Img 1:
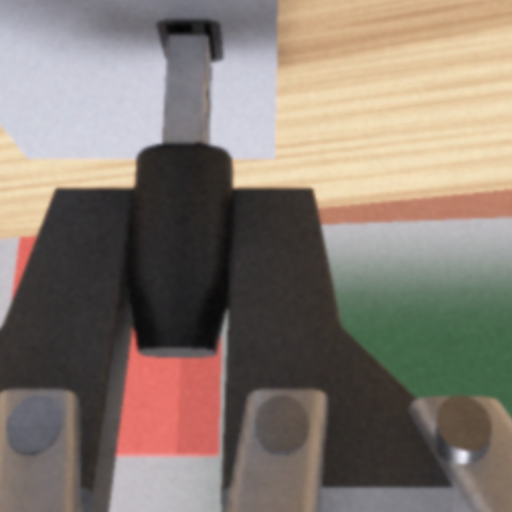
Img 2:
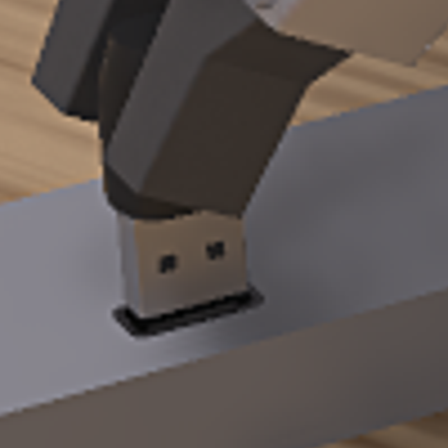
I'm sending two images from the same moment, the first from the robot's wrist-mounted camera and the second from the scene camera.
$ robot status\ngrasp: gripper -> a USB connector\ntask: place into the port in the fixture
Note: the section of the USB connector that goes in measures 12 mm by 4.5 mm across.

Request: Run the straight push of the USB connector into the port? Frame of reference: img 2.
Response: Yes. It's lined up and straight, so slide it straight in.
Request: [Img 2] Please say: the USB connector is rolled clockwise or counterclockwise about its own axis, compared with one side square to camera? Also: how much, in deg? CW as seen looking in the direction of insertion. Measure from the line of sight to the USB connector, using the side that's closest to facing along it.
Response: counterclockwise, 21°
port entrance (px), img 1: (191, 41)
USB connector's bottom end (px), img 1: (191, 51)
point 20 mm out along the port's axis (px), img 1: (182, 226)
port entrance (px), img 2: (188, 307)
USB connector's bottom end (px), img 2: (186, 297)
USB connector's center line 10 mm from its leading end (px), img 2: (179, 210)
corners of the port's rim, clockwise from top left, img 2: (120, 312), (235, 280), (256, 301), (140, 334)
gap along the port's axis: 1.1 mm
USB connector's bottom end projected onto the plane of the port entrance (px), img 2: (187, 307)
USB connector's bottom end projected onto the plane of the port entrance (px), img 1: (191, 42)
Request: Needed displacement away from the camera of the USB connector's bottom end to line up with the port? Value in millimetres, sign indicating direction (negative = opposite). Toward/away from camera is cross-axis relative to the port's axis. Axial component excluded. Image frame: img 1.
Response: -0.1
